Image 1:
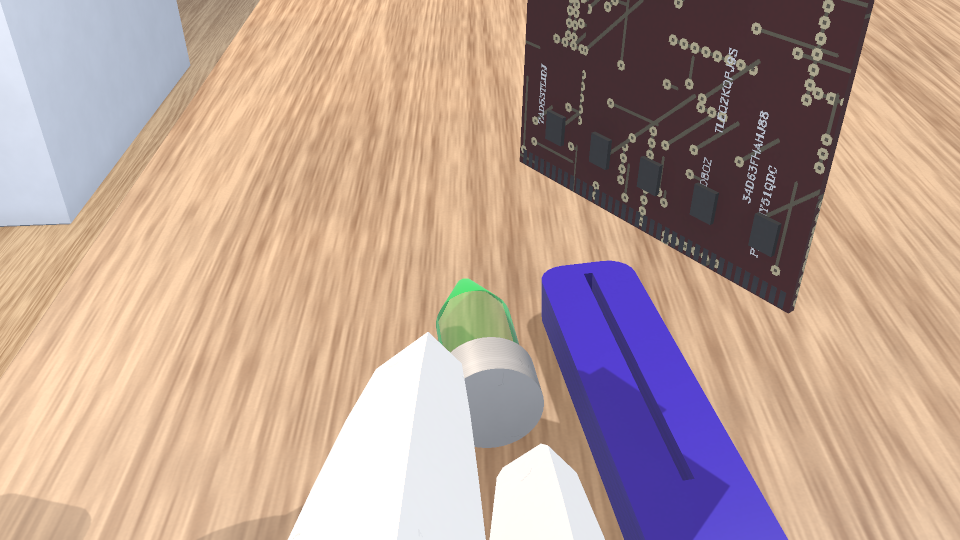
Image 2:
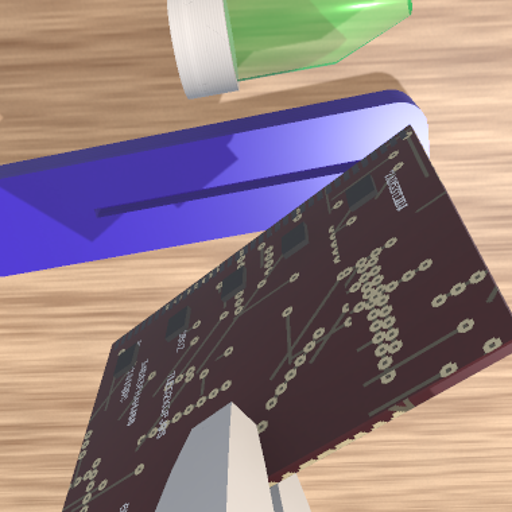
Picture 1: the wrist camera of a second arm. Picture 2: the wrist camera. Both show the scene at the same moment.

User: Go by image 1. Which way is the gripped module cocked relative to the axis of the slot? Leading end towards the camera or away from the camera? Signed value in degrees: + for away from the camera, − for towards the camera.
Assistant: 1
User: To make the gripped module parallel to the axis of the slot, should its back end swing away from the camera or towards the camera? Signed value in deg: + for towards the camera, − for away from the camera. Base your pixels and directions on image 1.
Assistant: -1
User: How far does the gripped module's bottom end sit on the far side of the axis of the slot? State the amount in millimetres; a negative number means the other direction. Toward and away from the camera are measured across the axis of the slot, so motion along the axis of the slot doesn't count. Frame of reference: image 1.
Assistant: 0.1
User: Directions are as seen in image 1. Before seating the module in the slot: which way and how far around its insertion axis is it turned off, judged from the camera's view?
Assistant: counterclockwise 29°
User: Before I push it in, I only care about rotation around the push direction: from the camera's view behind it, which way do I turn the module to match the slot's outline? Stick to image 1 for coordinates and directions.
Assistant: Clockwise
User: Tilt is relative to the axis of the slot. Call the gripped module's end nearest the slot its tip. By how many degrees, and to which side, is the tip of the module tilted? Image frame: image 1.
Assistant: 3° to the left
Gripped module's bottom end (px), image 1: (639, 227)
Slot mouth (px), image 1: (630, 360)
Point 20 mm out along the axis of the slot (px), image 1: (635, 288)
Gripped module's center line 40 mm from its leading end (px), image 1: (664, 42)
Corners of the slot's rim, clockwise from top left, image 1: (584, 275), (593, 274), (692, 475), (681, 477)
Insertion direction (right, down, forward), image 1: [0.04, 0.84, 0.54]
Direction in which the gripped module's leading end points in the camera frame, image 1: [-0.02, 0.83, 0.55]
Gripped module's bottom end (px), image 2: (247, 247)
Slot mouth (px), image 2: (247, 185)
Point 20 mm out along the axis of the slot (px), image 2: (247, 217)
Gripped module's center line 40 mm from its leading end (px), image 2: (243, 374)
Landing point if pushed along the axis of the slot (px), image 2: (247, 185)
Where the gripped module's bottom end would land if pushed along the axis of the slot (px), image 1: (630, 360)
